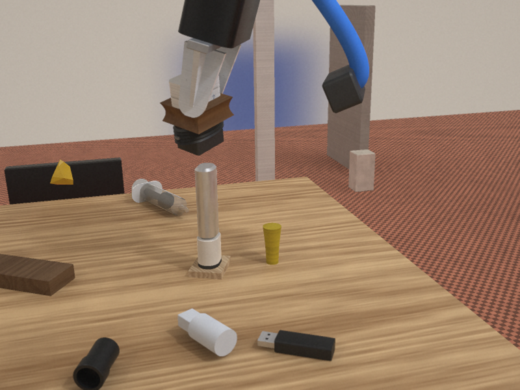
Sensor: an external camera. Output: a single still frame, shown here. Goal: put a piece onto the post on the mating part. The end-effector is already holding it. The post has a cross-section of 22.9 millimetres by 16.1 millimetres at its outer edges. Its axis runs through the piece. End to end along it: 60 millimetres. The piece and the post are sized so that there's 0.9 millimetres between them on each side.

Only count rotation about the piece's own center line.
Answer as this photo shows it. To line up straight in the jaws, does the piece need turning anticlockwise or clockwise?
Anticlockwise
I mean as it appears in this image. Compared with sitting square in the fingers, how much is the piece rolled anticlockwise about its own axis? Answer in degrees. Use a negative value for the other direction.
-29
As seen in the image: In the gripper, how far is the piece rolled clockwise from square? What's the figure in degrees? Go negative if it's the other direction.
29
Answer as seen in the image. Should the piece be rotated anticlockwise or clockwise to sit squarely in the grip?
Anticlockwise
